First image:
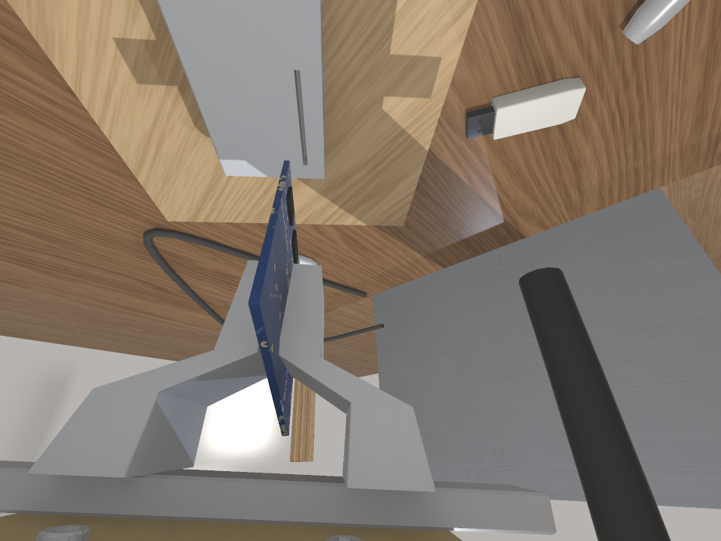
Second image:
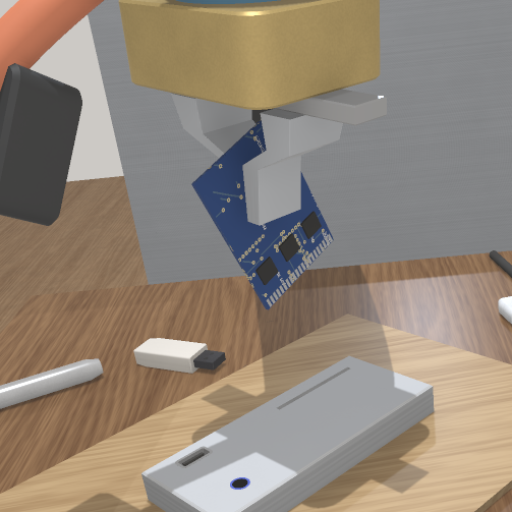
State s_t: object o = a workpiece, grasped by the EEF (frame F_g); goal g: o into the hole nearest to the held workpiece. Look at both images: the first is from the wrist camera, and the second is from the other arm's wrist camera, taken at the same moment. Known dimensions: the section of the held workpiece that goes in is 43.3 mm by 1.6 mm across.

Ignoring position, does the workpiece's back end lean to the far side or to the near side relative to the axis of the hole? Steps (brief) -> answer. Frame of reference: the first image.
If it were straight, the workpiece would be seen about 52° from end-on
It's seen about 31° from end-on
Its back end leans 52 - 31 = 21° to the near side, so its leading end points to the far side
Final answer: Near side
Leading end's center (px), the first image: (293, 224)
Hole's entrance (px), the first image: (301, 124)
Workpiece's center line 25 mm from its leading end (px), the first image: (287, 269)
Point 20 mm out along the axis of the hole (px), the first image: (299, 157)
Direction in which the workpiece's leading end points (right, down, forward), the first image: [-0.11, -0.62, 0.77]
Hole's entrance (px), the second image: (314, 387)
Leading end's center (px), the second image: (300, 274)
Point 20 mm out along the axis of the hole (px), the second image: (309, 346)
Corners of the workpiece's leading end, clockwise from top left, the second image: (330, 239), (333, 240), (268, 309), (266, 309)
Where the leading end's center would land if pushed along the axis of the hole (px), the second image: (314, 387)
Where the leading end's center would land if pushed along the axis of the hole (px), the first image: (301, 124)
